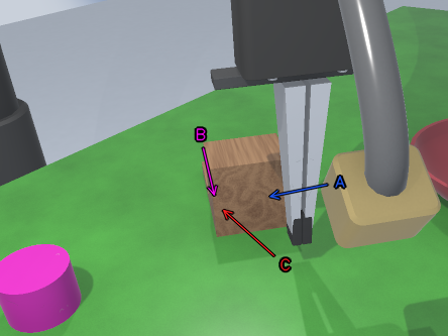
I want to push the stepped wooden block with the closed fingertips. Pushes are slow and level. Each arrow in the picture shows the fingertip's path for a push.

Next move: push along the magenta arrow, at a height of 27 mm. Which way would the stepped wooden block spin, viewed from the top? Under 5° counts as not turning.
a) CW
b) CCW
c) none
b
